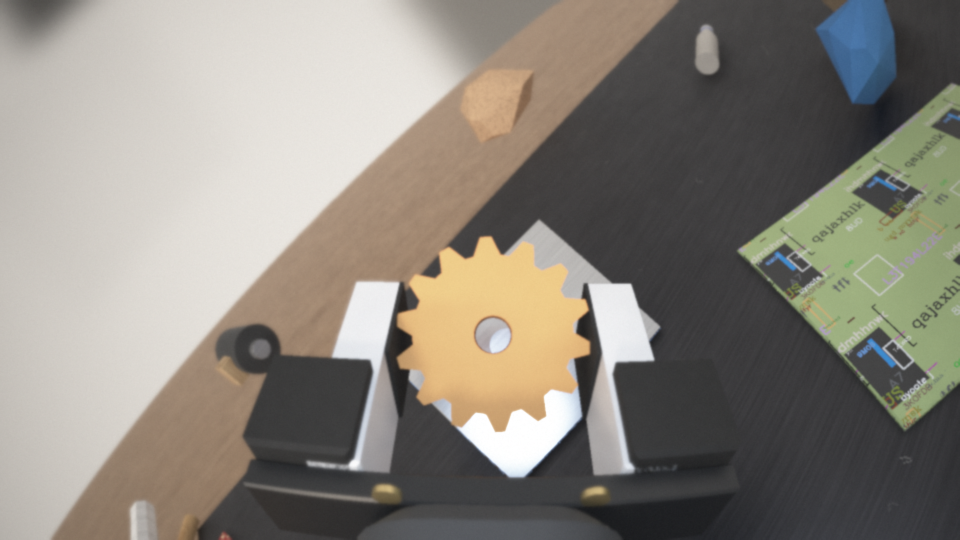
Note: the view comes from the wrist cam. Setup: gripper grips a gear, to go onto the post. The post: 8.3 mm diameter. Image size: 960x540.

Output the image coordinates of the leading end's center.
(493, 335)
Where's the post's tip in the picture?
(506, 344)
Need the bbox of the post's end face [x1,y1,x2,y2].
[490, 328, 522, 361]
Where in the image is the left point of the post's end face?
(489, 344)
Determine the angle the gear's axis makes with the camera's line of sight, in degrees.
0.8°
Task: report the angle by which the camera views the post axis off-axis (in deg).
8.4°
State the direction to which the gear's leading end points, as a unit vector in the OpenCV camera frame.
[0.02, 0.15, 0.99]
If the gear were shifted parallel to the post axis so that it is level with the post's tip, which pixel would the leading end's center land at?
(493, 337)
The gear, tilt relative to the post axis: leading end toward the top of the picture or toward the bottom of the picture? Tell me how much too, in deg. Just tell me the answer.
Up, 8.7°
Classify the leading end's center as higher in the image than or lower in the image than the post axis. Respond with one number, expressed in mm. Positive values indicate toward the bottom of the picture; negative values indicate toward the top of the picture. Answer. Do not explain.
-1.8
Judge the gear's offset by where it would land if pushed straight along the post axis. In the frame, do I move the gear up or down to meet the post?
down
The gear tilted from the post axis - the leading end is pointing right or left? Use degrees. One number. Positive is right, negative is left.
-2.5
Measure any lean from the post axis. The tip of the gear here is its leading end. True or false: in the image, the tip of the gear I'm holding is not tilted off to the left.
False
